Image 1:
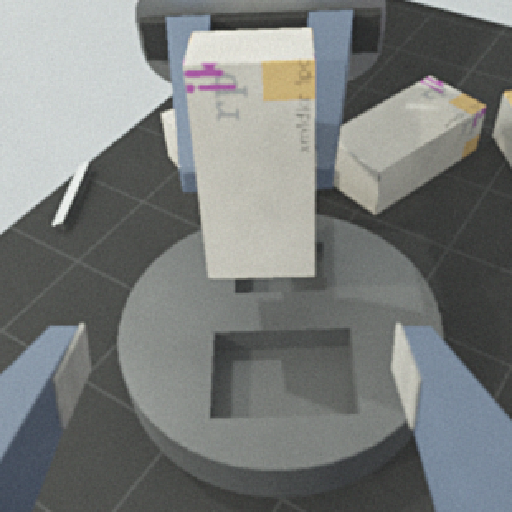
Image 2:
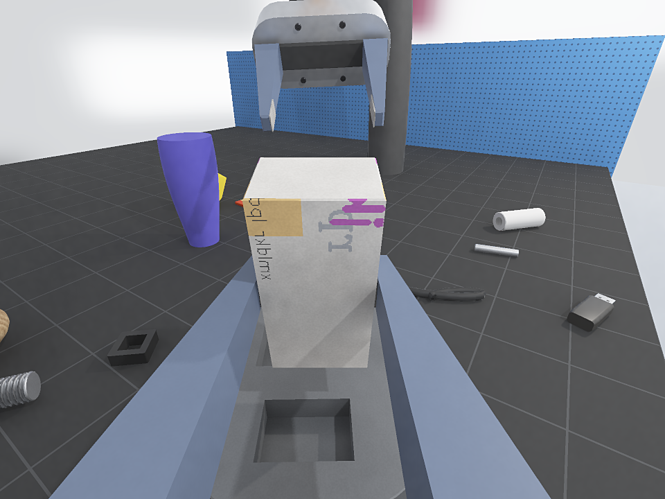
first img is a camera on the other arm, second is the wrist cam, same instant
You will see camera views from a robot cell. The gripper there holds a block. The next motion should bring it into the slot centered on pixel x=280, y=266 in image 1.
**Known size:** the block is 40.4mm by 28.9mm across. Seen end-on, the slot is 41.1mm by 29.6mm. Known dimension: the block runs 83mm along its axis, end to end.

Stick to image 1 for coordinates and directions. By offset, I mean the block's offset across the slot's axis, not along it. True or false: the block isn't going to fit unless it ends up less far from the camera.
False

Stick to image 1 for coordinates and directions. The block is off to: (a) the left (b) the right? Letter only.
a

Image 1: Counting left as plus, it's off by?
7 mm

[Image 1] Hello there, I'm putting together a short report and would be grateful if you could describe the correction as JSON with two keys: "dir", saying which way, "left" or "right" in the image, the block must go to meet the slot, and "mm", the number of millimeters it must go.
{"dir": "right", "mm": 7}

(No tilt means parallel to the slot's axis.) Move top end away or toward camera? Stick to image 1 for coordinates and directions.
toward
